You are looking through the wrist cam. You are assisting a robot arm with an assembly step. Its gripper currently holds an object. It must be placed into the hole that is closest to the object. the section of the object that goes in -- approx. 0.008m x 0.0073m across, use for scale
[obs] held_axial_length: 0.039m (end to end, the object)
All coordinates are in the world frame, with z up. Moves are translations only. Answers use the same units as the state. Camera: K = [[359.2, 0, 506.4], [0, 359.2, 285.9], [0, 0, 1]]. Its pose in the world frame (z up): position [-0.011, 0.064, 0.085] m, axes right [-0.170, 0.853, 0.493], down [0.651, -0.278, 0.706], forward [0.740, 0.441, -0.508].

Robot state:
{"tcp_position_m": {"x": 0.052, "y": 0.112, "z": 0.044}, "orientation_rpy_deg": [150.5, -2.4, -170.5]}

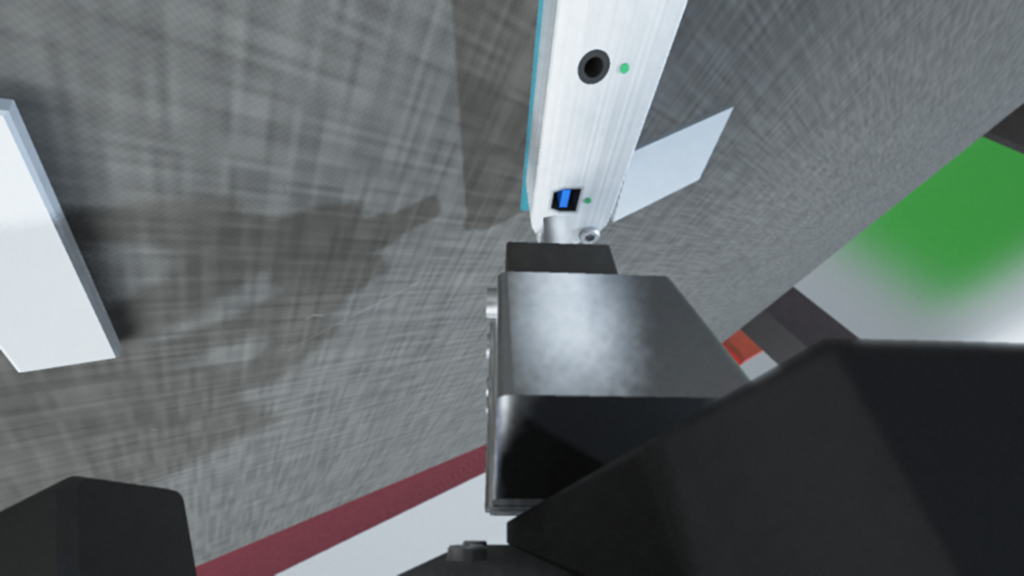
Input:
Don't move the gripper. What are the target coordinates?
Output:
{"x": 0.052, "y": 0.112, "z": 0.044}
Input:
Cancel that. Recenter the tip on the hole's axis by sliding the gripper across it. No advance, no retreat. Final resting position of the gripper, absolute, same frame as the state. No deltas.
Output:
{"x": 0.051, "y": 0.116, "z": 0.046}
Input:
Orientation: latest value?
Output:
[150.5, -2.4, -170.5]
